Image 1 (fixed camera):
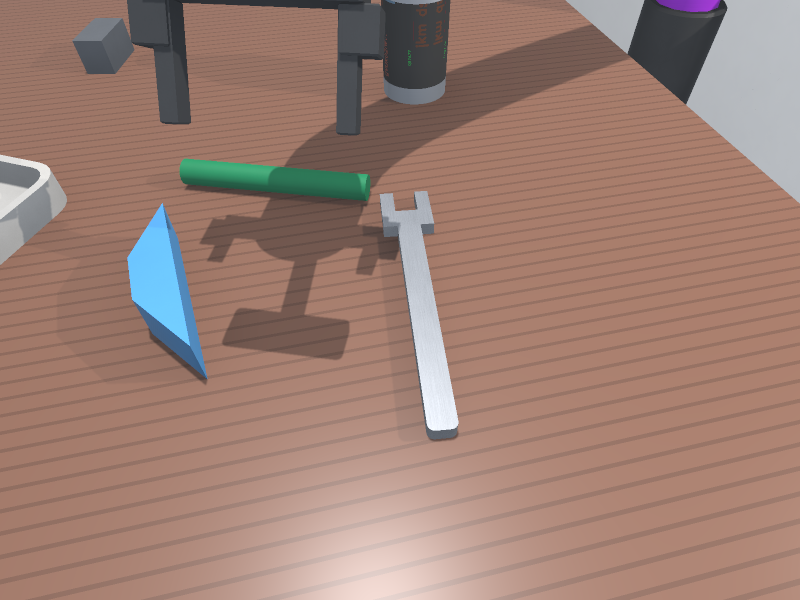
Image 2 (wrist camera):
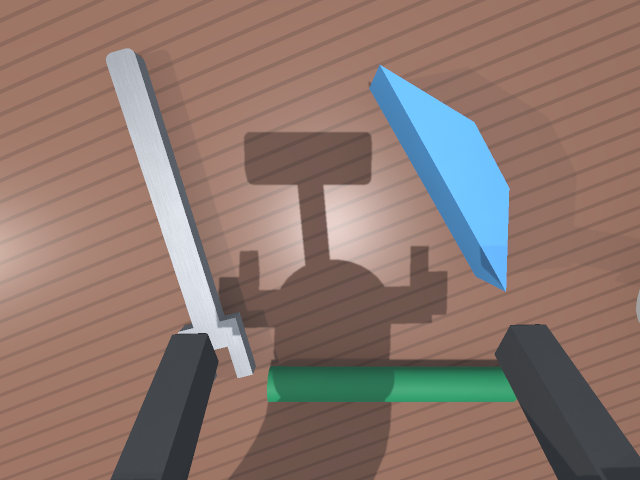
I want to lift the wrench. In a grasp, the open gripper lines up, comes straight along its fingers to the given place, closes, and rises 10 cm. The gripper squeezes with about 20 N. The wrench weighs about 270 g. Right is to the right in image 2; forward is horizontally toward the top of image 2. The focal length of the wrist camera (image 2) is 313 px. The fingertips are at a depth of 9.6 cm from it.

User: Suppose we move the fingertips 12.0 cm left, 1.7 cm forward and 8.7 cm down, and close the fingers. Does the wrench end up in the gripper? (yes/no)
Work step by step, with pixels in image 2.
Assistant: Open fingertips: [56, 247] and [207, 243]
Their height above the table: 0.8 cm
Way in: clear.
The fingers overlap it by 0.6 cm from their tips.
Width at the pads: 1.6 cm
Once gripped, the pads press on it head-on.
Weight: about 270 g
Center of mass: [183, 241]
The pads can hold that.
Answer: yes

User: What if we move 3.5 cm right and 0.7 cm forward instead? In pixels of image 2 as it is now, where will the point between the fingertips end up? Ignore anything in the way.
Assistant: [471, 320]

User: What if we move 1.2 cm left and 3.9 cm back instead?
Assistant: [319, 456]
